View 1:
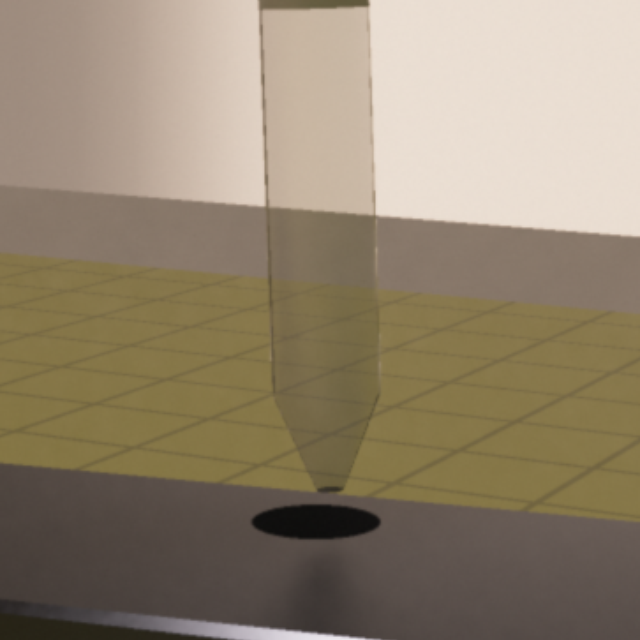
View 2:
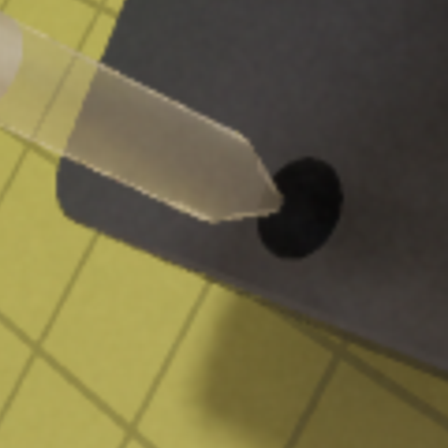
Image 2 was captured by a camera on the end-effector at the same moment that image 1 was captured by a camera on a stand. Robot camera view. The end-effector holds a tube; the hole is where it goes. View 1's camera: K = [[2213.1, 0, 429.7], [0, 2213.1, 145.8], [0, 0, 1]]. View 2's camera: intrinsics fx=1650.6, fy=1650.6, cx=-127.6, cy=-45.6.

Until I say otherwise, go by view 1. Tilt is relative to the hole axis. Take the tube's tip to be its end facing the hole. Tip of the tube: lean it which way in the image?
Left
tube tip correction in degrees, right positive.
-2
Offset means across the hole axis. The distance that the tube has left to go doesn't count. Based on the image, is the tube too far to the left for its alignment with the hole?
No
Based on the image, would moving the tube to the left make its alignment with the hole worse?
No
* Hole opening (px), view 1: [316, 521]
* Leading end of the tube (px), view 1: [330, 489]
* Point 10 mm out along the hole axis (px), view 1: [317, 423]
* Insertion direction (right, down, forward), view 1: [-0.01, 0.99, 0.10]
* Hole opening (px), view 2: [298, 208]
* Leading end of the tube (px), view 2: [272, 202]
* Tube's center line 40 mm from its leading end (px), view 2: [39, 88]
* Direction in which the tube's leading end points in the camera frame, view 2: [0.76, 0.39, 0.53]
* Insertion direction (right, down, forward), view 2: [0.78, 0.39, 0.49]
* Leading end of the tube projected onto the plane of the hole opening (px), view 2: [289, 210]
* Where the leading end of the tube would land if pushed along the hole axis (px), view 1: [329, 520]
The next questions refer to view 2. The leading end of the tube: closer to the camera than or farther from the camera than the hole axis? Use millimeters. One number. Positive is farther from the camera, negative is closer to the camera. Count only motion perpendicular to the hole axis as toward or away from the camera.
1.1
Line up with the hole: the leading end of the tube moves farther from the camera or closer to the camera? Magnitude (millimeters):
Closer, 1.1 mm
